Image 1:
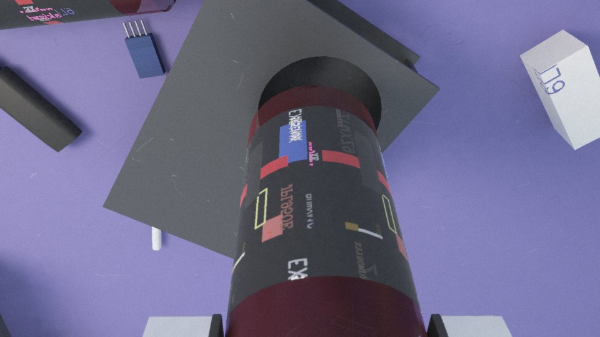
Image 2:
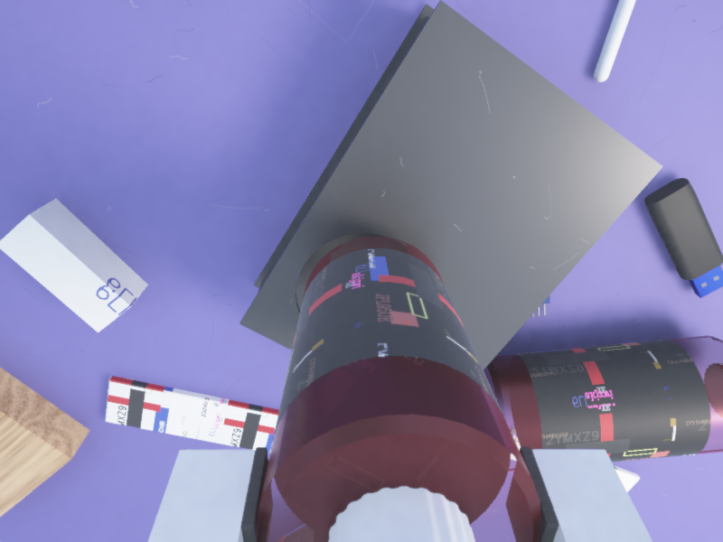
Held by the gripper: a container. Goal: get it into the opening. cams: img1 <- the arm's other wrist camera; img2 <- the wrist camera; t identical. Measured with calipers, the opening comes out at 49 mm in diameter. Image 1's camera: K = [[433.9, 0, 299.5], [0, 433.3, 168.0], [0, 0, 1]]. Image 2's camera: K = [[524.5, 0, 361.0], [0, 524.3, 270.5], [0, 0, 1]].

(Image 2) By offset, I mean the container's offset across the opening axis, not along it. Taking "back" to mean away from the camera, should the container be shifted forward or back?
back
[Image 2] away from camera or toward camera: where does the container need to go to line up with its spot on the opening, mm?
away from camera, 3 mm
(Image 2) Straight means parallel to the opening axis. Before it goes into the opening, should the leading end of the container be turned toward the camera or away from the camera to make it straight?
toward
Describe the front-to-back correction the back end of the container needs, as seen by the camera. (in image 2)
Leaning away from the camera
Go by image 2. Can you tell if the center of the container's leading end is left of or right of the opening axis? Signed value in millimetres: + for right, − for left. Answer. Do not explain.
+4
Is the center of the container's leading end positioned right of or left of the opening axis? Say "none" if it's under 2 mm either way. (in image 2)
right
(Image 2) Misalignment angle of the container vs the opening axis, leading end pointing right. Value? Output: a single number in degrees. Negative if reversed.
0
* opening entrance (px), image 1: (319, 115)
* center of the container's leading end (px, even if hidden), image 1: (311, 137)
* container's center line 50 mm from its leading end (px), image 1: (318, 240)
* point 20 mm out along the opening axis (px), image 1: (322, 142)
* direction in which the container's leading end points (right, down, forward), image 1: [-0.02, -0.66, 0.75]
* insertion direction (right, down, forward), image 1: [-0.02, -0.59, 0.80]
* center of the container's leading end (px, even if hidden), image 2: (374, 301)
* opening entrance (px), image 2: (363, 296)
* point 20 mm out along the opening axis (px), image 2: (364, 325)
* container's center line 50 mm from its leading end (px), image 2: (383, 381)
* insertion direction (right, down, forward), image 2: [-0.02, -0.43, 0.90]
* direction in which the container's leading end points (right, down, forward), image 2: [-0.02, -0.35, 0.94]
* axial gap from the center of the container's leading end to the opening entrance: 11 mm
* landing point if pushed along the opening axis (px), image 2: (373, 287)
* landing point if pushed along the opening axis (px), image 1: (310, 123)
